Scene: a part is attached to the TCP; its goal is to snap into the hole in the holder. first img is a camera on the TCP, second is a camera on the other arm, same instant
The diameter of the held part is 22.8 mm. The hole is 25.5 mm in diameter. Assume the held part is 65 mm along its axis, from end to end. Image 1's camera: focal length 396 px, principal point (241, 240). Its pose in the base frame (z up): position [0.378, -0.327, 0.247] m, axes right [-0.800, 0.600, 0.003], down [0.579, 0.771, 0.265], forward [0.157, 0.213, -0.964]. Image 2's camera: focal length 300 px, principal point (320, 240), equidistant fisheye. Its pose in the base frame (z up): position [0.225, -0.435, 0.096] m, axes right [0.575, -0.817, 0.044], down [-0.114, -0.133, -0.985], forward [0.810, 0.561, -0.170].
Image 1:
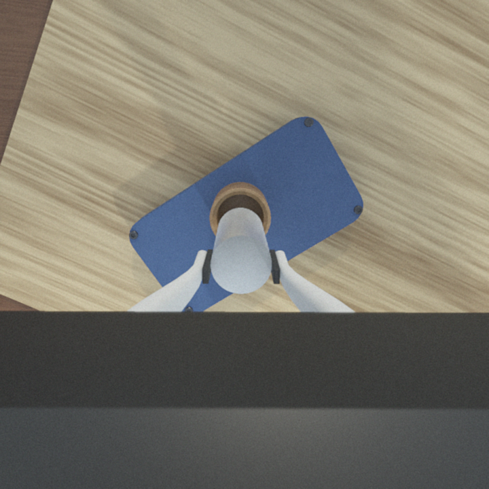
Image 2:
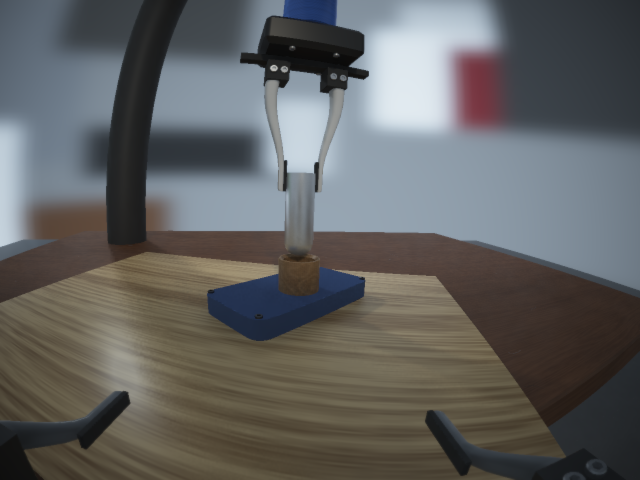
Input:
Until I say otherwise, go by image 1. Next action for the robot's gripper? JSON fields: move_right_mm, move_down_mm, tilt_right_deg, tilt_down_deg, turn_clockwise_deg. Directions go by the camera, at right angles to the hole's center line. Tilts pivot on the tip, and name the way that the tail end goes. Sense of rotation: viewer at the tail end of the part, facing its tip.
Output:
{"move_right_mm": -0.1, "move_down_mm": -3.3, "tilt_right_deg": 0, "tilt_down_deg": 0, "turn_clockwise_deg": 0}
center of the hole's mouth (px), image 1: (240, 218)
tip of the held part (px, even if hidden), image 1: (240, 225)
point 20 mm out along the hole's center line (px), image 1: (240, 227)
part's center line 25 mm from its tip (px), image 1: (240, 237)
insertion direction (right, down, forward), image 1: [0.00, -0.26, 0.96]
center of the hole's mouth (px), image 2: (299, 257)
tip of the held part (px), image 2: (298, 255)
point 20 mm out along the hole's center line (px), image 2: (300, 232)
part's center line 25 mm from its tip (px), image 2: (299, 224)
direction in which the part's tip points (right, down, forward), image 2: [-0.04, 0.98, 0.17]
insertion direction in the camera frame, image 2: [-0.04, 0.98, 0.17]
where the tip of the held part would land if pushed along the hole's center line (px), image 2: (298, 256)
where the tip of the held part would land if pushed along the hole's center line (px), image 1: (240, 224)
